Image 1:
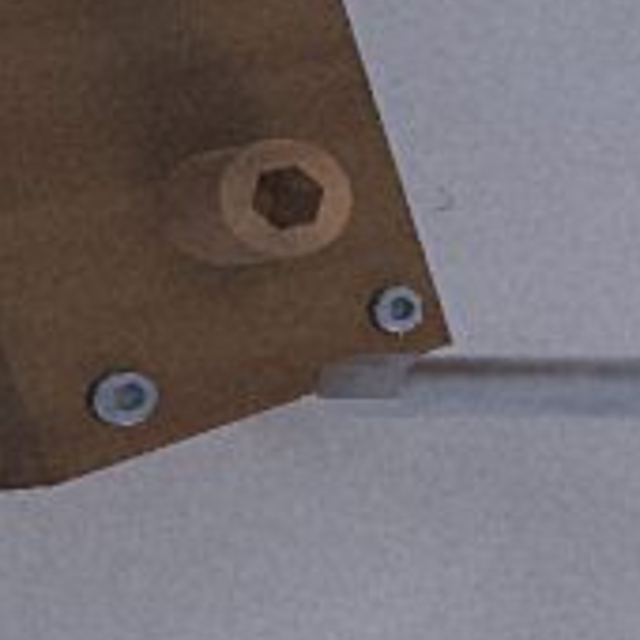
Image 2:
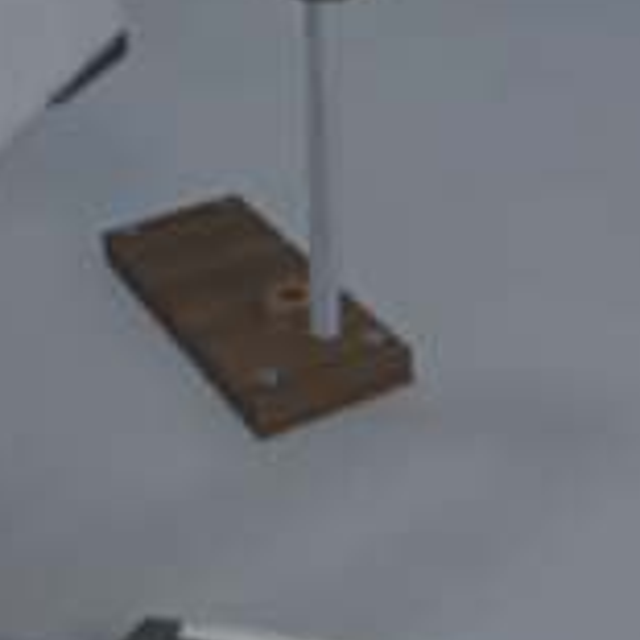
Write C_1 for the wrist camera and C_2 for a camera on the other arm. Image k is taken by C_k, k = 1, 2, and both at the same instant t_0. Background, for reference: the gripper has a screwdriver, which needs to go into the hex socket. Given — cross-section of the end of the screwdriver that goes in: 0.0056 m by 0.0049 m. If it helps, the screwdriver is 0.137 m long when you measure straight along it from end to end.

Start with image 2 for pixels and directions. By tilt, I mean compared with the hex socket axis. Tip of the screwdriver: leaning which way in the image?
Left
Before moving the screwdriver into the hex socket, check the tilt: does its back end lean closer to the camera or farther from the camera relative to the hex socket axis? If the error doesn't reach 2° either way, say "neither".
closer
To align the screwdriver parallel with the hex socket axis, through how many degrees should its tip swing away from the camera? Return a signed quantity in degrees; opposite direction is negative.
-5
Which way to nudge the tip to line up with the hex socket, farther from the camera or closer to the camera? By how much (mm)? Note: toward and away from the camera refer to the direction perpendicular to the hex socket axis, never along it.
16.7 mm farther
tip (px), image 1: (344, 385)
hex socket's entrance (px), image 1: (288, 197)
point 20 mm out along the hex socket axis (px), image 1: (450, 170)
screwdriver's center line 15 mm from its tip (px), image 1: (474, 387)
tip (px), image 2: (325, 330)
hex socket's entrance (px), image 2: (291, 295)
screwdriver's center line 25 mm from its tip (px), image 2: (324, 220)
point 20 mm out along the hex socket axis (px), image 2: (282, 207)
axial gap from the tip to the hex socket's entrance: 1.5 mm
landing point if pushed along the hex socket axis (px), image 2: (326, 337)
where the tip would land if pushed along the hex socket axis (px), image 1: (333, 386)
